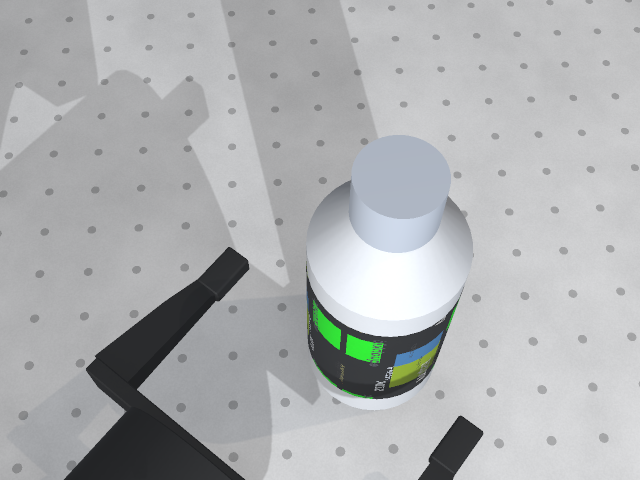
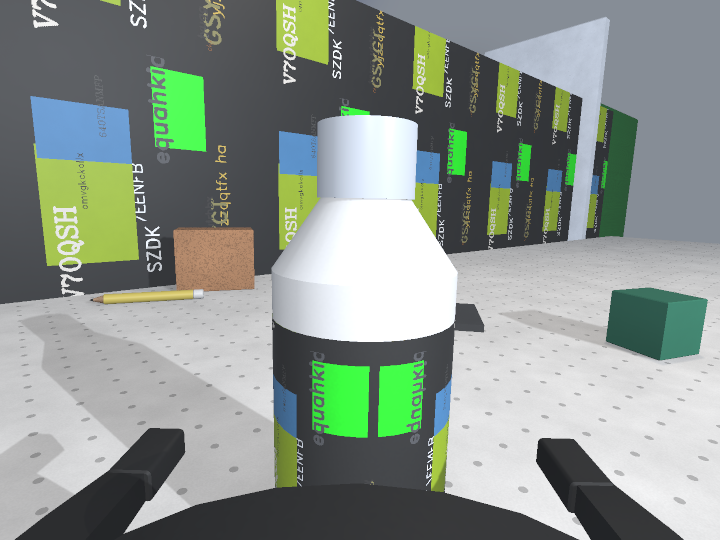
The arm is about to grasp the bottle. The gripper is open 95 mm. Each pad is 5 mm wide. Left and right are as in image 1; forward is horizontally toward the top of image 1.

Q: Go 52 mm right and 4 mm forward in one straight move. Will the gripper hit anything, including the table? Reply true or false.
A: true
